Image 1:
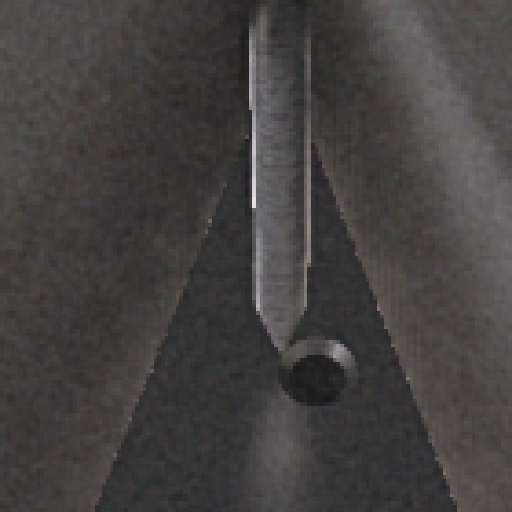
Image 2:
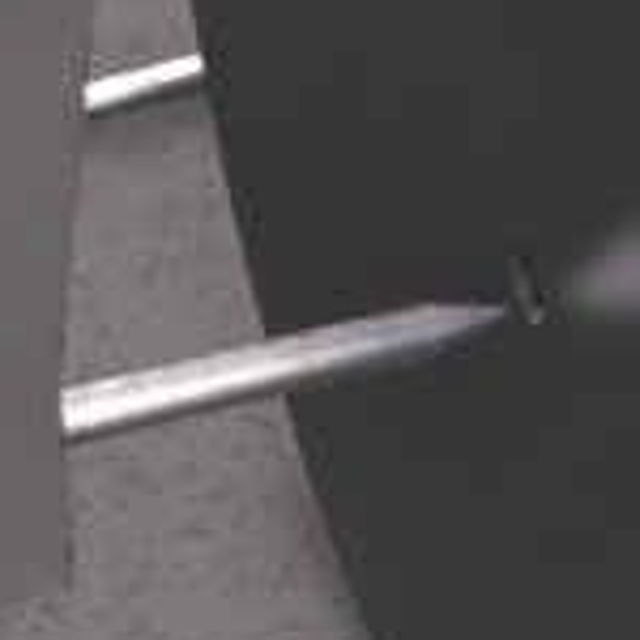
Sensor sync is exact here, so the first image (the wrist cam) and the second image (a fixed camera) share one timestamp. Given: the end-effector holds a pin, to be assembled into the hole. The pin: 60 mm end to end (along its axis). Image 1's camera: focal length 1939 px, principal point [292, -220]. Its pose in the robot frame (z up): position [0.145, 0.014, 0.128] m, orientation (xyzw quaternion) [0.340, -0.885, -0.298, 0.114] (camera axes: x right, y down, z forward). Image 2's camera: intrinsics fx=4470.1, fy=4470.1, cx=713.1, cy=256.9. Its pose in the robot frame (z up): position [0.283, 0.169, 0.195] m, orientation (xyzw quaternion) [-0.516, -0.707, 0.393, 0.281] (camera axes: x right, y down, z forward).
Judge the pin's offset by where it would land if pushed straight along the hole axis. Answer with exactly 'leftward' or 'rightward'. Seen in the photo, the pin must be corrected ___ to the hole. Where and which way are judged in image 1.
rightward

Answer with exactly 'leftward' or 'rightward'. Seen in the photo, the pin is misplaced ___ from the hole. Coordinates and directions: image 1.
leftward
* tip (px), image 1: [281, 349]
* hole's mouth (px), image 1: [317, 371]
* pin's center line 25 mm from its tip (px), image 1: [280, 63]
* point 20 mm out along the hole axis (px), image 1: [320, 154]
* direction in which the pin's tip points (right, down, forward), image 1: [0.00, 0.80, 0.61]
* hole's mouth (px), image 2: [525, 282]
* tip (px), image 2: [506, 311]
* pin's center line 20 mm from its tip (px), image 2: [179, 391]
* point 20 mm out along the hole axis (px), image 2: [202, 361]
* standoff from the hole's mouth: 2.1 mm
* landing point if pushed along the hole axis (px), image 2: [539, 303]
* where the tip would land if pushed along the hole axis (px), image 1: [281, 370]
